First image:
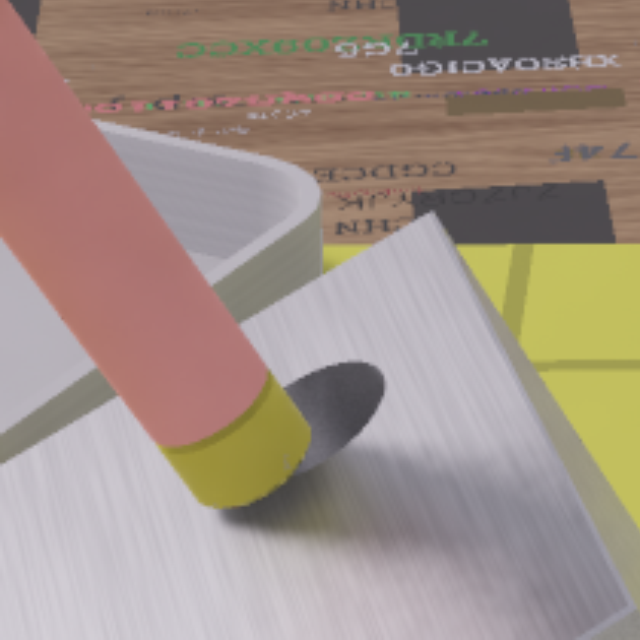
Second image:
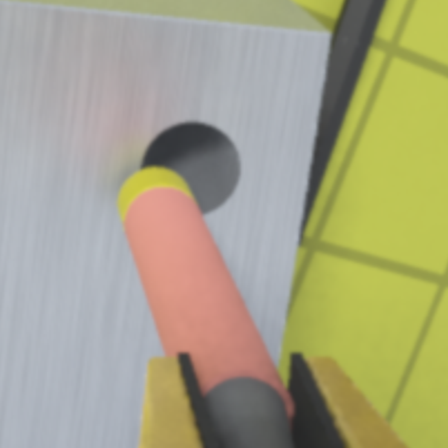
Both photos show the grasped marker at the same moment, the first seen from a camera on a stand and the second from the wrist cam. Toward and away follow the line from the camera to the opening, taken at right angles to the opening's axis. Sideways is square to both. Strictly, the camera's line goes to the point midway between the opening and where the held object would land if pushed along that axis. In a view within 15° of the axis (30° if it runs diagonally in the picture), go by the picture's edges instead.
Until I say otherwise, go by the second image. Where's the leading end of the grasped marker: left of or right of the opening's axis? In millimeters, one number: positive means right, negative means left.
-7.3

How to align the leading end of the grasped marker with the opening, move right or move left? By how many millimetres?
right, 7.3 mm

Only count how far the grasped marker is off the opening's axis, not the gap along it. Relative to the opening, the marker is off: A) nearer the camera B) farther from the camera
B

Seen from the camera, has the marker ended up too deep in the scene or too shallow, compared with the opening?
Too deep
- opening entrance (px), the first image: (308, 420)
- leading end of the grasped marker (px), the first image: (258, 468)
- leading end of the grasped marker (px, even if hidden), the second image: (153, 200)
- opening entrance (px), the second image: (190, 169)
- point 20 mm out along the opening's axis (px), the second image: (216, 218)
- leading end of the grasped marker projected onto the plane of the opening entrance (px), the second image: (152, 197)
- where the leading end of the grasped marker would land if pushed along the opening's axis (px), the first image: (265, 479)

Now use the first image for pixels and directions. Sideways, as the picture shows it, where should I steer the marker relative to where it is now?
Further right

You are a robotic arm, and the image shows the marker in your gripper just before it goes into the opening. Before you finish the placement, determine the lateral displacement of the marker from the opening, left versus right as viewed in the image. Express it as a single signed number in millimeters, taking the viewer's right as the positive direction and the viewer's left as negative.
-6.0 mm

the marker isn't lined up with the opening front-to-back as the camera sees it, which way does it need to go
back, away from the camera
